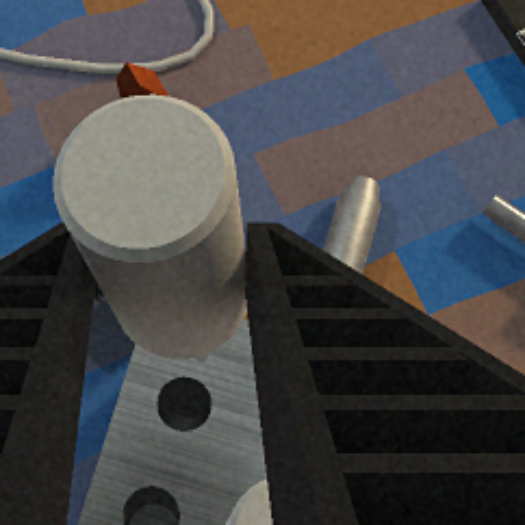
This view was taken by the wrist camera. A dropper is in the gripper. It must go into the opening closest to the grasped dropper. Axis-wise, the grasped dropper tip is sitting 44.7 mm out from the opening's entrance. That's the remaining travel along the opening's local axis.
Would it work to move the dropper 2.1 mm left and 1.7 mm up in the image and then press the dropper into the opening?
Not yet. Swing the dropper's back end 6° right, pivoting on its bottom. Then make that move, and push it straight in.
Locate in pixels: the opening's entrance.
(184, 403)
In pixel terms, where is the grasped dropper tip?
(201, 355)
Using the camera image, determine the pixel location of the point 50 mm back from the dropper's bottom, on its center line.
(164, 240)
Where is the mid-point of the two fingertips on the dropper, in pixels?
(169, 256)
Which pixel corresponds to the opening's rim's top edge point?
(184, 376)
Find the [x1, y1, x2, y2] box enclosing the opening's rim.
[156, 377, 211, 431]
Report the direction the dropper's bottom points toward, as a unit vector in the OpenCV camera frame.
[0.11, 0.34, 0.93]
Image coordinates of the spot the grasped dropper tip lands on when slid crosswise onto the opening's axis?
(188, 345)
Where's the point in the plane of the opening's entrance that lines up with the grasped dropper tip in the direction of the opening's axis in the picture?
(195, 412)
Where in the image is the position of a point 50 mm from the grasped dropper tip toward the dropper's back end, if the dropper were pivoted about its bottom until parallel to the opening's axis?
(214, 242)
